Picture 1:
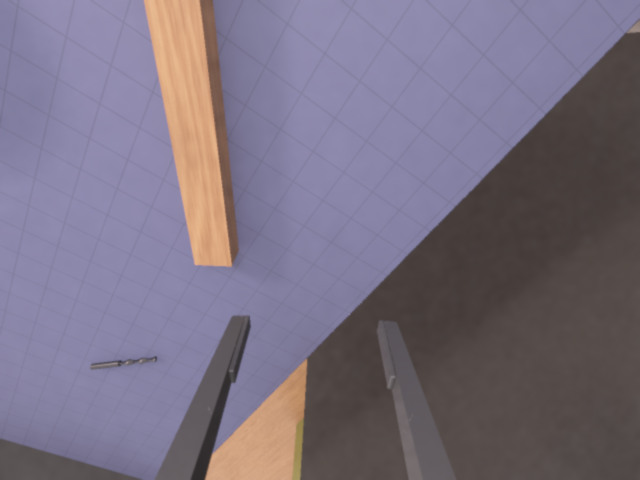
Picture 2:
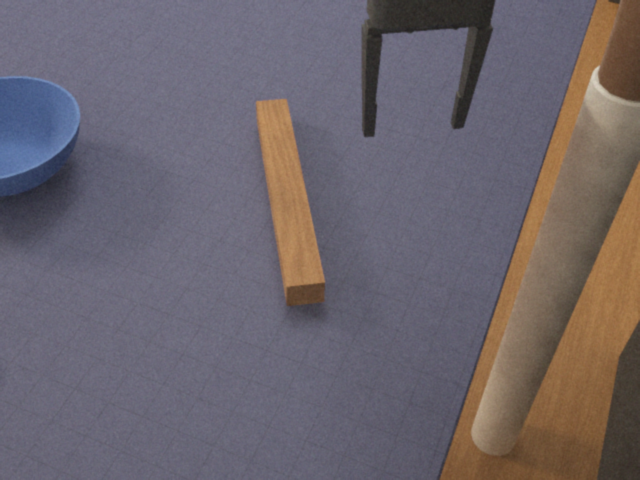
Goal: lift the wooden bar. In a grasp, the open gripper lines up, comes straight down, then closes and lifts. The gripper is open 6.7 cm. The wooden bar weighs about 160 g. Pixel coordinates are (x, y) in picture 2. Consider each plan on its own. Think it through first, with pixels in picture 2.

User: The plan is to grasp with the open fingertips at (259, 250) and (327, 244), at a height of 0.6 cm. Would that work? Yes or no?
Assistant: Way in: clear.
The fingers overlap it by 2.2 cm from their tips.
Width at the pads: 3.4 cm
Once gripped, the pads press on it head-on.
Weight: about 160 g
Center of mass: (286, 191), 6.9 cm horizontally from the middle of where it's gripped
The pads can hold that.
Answer: Yes

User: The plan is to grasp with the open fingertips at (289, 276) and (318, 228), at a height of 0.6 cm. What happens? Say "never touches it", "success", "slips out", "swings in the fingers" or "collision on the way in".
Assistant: Way in: a finger hits the wooden bar at (292, 262).
Answer: collision on the way in

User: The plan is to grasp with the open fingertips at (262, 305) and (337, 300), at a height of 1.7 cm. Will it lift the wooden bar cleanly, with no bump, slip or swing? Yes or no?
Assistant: Way in: clear.
Between the pads: nothing. They close 0.6 cm to the side of it.
Answer: No

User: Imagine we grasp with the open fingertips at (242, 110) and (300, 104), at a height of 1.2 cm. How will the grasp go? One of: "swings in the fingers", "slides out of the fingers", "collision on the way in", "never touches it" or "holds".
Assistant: Way in: clear.
Between the pads: nothing. They close 0.3 cm to the side of it.
Answer: never touches it

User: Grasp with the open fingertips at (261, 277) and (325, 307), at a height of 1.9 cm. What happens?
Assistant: Way in: clear.
The fingers overlap it by 0.9 cm from their tips.
They only catch its edge, so the first finger pushes it aside.
Answer: A finger catches its edge, and pushes it aside.
